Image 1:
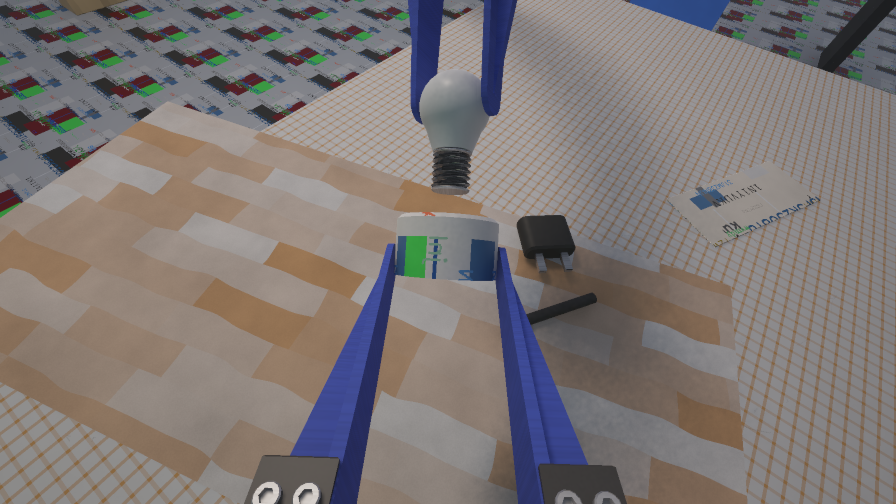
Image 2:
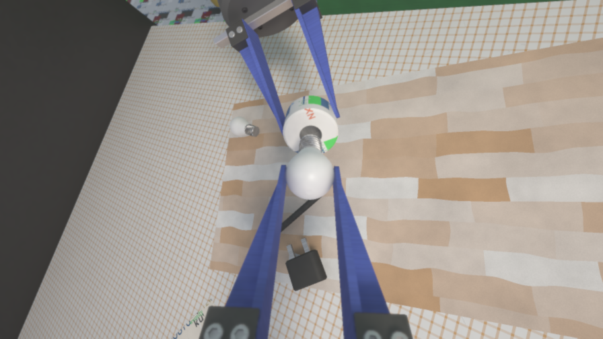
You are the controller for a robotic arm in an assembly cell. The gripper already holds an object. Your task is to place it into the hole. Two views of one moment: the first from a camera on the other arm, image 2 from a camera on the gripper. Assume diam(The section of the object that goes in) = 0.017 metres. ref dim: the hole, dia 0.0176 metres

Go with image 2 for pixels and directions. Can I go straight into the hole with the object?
Yes. It's lined up and straight, so slide it straight in.
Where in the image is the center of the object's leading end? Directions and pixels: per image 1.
(450, 191)
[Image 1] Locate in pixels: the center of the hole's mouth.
(448, 218)
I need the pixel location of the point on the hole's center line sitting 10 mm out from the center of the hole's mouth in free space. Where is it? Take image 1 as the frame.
(449, 195)
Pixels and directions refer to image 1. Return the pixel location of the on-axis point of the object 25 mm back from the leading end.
(453, 134)
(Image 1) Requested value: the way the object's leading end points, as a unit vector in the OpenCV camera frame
[-0.06, 1.00, -0.03]
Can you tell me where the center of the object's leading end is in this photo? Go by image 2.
(310, 143)
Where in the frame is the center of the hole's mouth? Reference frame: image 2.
(310, 135)
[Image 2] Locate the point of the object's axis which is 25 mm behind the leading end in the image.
(310, 164)
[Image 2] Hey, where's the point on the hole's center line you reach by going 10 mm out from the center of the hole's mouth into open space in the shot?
(310, 142)
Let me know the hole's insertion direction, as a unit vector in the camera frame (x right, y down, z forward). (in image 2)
[0.04, -0.62, 0.78]
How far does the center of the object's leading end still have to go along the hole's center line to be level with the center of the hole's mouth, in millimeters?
11.5 mm
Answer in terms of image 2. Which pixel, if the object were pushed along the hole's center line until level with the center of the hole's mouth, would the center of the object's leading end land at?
(310, 135)
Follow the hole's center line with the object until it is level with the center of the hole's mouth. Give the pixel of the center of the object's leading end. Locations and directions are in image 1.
(448, 218)
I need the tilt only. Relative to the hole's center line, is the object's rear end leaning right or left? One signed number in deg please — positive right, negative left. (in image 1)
0
